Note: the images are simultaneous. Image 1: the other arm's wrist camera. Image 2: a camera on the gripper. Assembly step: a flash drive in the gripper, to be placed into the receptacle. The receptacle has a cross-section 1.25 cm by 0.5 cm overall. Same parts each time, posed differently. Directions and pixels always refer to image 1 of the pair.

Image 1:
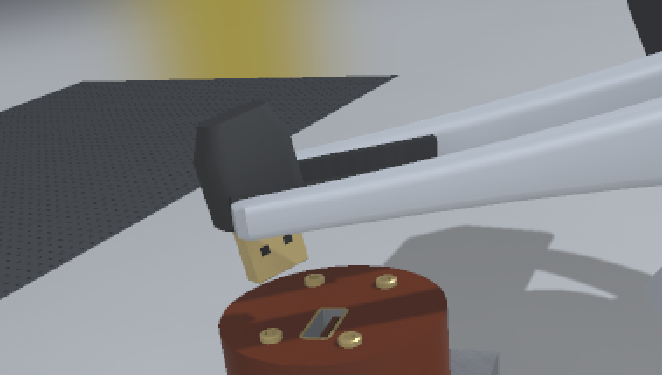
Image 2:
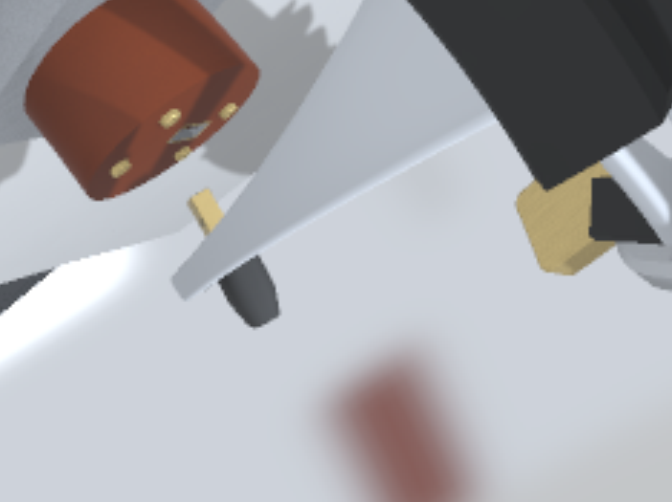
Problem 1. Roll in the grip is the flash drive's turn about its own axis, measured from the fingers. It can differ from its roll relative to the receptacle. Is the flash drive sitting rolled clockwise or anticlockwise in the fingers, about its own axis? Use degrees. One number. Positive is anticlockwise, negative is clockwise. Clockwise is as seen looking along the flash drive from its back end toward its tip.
22
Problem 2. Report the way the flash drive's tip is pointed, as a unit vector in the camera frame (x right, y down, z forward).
[0.28, 0.83, 0.49]

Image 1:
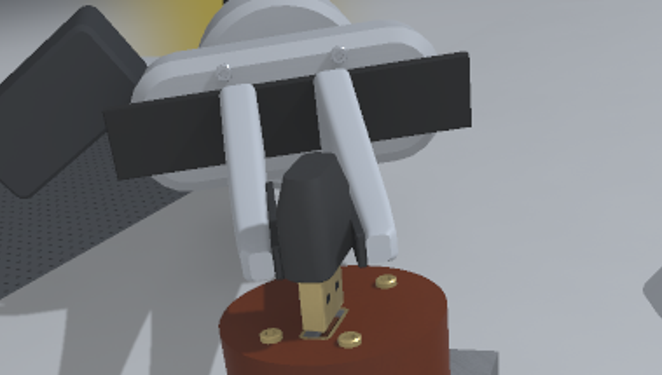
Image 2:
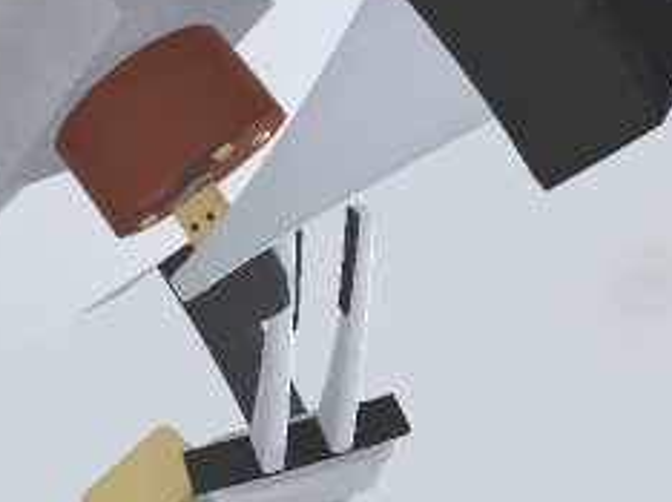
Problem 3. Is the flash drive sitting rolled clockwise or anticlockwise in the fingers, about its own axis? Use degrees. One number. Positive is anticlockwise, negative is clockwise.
-24
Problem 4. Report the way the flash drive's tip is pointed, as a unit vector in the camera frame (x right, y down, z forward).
[0.11, 0.81, 0.58]
